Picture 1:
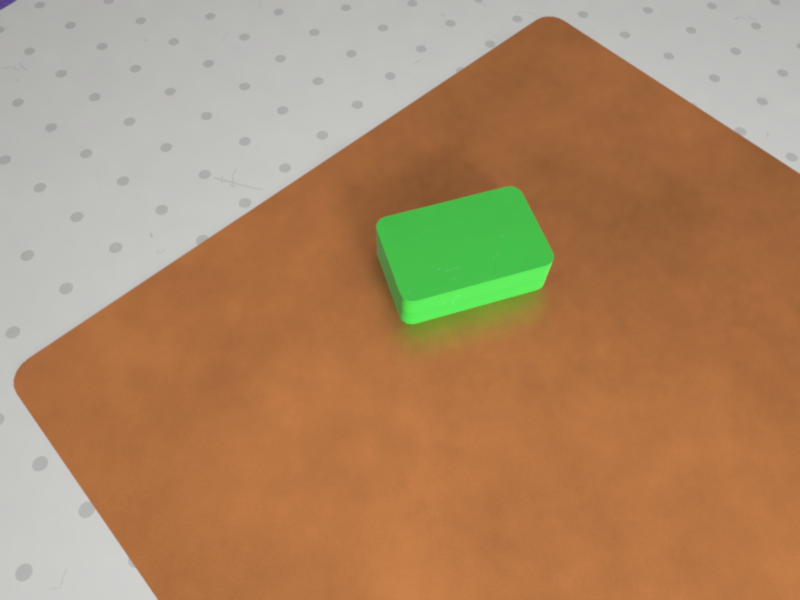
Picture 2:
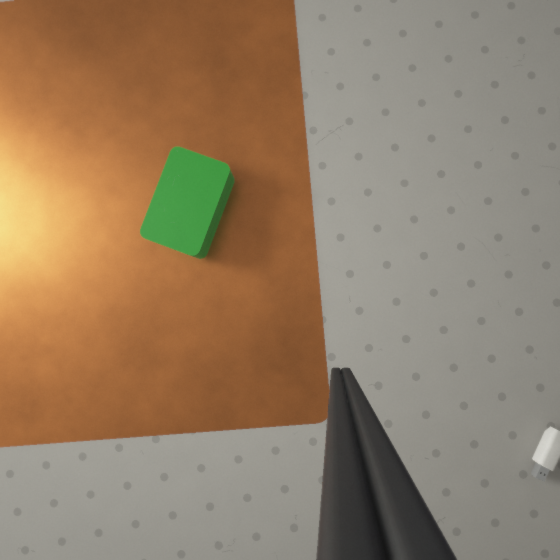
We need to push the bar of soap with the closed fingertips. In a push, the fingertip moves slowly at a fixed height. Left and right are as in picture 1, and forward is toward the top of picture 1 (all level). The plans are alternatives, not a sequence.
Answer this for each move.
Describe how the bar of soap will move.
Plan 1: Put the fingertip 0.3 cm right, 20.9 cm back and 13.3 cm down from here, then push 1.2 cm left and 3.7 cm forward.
It slides, and turns counterclockwise by about 25° (seen from above).
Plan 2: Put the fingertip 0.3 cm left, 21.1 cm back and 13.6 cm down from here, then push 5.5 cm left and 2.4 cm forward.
It slides, and turns clockwise by about 25° (seen from above).
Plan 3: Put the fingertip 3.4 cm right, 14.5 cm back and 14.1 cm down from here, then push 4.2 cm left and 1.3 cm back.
It slides along with almost no turn.
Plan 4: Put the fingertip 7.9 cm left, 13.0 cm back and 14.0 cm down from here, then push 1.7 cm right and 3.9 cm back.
It slides, and turns counterclockwise by about 20° (seen from above).
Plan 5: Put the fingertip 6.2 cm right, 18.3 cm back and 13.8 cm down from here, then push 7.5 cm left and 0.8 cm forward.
It slides, and turns clockwise by about 10° (seen from above).
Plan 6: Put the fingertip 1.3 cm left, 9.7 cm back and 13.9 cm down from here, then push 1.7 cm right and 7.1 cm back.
It slides, and turns clockwise by about 40° (seen from above).
